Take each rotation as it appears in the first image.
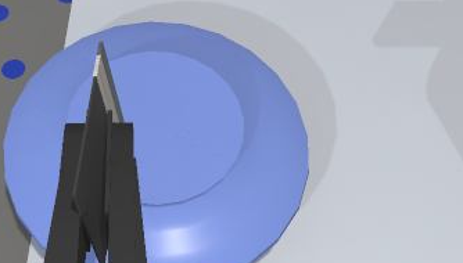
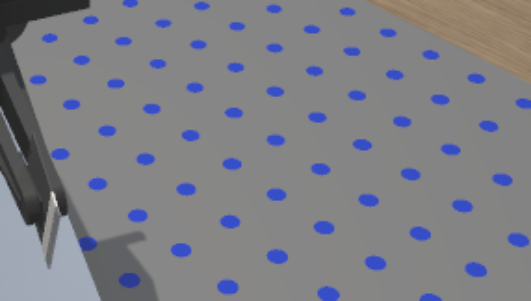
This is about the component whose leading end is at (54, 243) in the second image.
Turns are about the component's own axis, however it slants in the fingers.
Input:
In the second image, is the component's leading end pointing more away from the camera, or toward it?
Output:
Toward
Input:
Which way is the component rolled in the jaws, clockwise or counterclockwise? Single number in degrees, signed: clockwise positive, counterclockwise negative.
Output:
-8.6
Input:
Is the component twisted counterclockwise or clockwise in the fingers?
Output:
Counterclockwise
